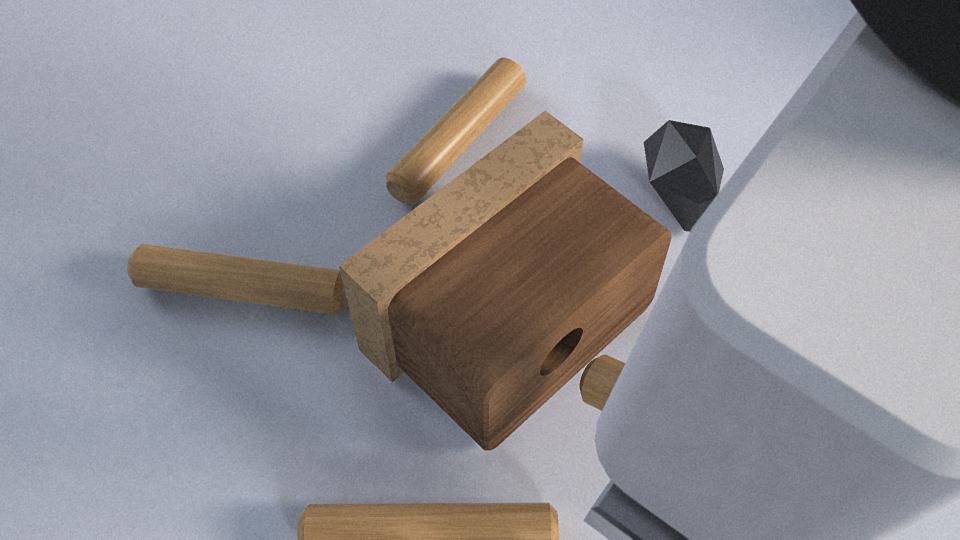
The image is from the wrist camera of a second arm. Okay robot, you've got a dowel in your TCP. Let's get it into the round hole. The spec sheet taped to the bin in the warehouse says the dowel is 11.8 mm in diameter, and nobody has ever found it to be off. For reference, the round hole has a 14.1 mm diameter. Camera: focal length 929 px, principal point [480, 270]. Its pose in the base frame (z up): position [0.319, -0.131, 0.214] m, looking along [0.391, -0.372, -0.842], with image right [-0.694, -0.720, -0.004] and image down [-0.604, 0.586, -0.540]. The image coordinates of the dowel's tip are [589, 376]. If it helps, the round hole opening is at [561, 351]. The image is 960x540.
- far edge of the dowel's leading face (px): [596, 380]
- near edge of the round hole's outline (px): [555, 345]
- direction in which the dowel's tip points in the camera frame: [-0.77, -0.33, 0.55]
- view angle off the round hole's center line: 74 degrees
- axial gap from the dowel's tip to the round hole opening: 8.7 mm
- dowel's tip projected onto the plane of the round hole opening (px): [561, 351]
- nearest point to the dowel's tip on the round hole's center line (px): [589, 376]
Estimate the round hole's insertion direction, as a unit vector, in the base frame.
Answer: [1.00, 0.00, 0.00]
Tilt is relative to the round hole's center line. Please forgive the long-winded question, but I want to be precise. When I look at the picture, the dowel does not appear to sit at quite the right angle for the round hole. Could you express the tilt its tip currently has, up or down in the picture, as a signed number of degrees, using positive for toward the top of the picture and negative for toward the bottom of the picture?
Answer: -15°
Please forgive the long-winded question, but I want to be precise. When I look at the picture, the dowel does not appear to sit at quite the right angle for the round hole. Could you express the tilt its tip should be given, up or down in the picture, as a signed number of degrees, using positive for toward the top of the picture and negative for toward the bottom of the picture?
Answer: +15°
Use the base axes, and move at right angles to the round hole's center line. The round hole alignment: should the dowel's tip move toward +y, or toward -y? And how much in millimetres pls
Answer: 0.0 mm
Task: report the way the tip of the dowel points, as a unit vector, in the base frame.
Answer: [0.95, 0.16, -0.28]
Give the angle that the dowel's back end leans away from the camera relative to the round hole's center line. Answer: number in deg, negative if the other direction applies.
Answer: -12
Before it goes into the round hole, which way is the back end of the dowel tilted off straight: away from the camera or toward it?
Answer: The back end is tilted 12° toward the camera.
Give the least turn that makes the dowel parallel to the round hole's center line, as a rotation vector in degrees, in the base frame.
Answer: [0, -16, -9]
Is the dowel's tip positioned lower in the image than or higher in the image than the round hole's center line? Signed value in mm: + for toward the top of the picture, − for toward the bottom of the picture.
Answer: +0.1
